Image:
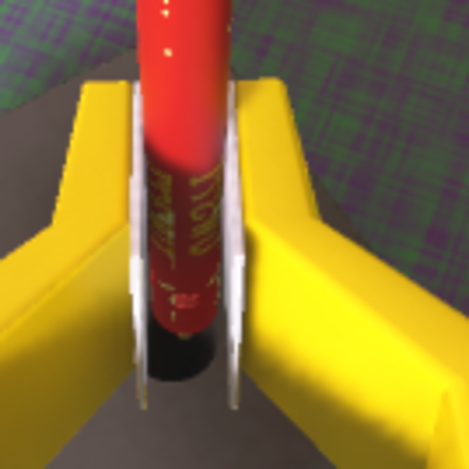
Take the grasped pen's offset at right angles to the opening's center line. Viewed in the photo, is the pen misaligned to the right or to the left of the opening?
Right
